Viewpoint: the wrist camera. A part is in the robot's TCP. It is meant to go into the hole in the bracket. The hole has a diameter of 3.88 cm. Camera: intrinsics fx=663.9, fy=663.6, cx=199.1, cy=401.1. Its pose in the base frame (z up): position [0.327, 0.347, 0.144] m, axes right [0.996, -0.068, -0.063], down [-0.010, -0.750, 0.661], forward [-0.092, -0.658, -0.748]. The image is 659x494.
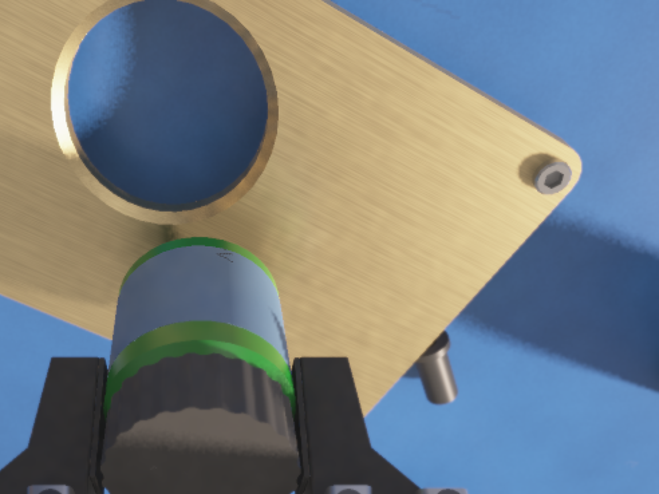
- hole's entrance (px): (164, 119)
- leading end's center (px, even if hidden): (198, 302)
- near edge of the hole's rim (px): (181, 3)
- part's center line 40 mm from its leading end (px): (200, 446)
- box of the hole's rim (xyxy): [62, 1, 267, 215]
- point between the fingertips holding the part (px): (199, 372)
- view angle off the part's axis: 35.9 degrees
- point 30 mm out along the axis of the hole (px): (144, 186)
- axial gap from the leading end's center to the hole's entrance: 11.0 mm
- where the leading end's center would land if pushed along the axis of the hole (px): (201, 275)
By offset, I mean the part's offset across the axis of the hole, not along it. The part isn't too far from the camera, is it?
Yes, it is.
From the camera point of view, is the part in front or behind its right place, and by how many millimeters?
Behind, 31.2 mm
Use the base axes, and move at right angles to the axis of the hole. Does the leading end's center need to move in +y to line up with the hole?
yes
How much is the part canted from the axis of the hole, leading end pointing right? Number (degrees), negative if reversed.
-4.6
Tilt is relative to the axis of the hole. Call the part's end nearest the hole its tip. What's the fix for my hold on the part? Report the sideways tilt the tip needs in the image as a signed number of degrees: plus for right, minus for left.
4.6°
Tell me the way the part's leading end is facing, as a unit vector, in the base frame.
[-0.07, 0.06, -1.00]
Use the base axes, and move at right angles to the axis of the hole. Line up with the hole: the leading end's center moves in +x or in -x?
-x
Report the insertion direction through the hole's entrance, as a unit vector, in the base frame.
[0.00, 0.00, -1.00]
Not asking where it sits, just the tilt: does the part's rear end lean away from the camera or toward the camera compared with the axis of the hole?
away
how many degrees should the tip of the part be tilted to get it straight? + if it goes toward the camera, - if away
-2.1°
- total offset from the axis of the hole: 33.8 mm
